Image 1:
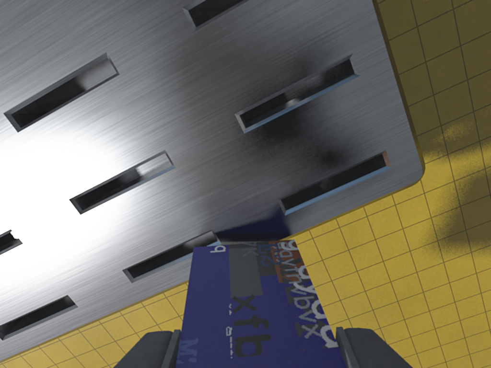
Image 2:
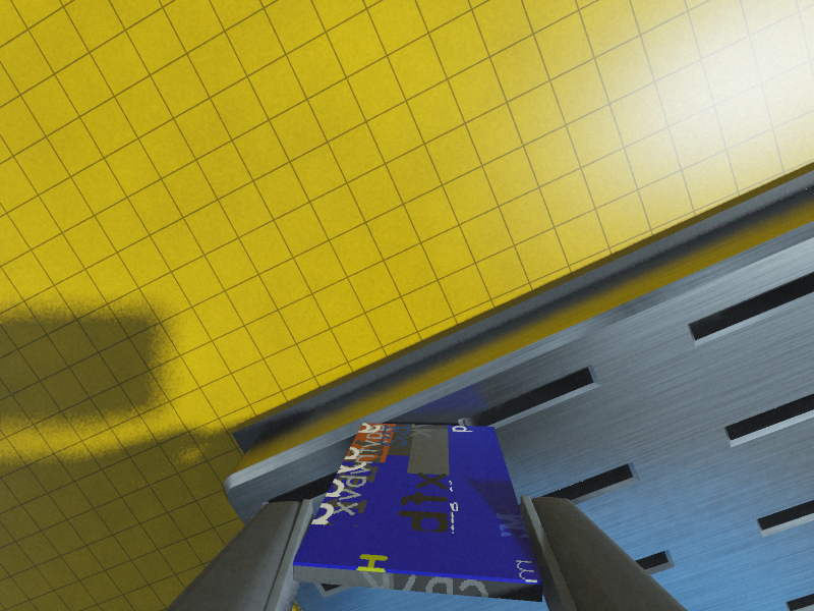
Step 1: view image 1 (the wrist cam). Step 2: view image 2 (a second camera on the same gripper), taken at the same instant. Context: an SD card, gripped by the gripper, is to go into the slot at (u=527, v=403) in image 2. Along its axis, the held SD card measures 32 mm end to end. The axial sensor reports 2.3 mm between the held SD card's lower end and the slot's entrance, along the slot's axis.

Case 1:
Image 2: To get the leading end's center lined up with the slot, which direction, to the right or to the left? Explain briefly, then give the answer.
Leading end at [427, 429], slot at [527, 403]
Gap along the axis ≈ 2.3 mm
Pushed straight in, it lands at [426, 423]
Its miss has a component of 102.3 px to the left
Scale that way ≈ 5.34 px/mm
Offset = 102.3 / 5.34 = 19.2 mm
=> Right

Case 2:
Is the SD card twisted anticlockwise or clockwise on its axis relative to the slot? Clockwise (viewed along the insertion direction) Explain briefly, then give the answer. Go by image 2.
Across its leading end, its midline runs from [363, 427] to [493, 431]
Matched to the slot, that would run from [369, 453] to [487, 405]
So it's rolled about 24° clockwise
=> Clockwise

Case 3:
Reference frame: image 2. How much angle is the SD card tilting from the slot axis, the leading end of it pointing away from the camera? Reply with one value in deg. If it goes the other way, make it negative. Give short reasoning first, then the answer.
Leading end at [427, 429]
30 mm back along its center line: [413, 565]
If it were straight, that would be at [437, 595]
The difference has a component of 32.7 px nearer to the camera
At about 8.33 px/mm, that's 32.7 / 8.33 = 3.9 mm
Its rear end leans asin(3.9 / 30) = 7° that way, so its leading end points further from the camera
=> 7

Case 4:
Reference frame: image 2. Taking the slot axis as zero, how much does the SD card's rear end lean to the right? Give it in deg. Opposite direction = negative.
-2

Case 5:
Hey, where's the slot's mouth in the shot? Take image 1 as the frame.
[170, 257]

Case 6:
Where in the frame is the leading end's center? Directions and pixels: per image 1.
[244, 246]

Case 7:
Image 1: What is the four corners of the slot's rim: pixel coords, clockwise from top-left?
[125, 271], [211, 232], [217, 242], [132, 280]

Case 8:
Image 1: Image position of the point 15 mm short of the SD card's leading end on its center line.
[251, 296]

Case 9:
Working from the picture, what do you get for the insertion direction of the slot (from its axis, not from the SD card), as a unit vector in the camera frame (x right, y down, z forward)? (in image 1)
[0.00, -0.31, 0.95]

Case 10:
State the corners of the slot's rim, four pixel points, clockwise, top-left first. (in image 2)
[462, 422], [589, 369], [595, 383], [469, 435]

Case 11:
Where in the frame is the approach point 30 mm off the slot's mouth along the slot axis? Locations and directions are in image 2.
[618, 545]

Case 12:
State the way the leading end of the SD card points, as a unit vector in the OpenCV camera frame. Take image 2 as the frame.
[0.12, -0.09, 0.99]

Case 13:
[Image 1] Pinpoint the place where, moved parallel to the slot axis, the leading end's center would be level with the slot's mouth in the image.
[244, 241]

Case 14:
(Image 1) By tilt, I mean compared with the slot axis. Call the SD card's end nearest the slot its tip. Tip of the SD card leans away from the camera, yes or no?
No

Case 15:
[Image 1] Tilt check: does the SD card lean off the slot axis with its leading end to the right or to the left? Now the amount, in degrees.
6° left

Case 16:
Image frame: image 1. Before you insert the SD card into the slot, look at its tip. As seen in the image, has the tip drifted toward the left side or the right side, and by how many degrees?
The left side, 6 degrees
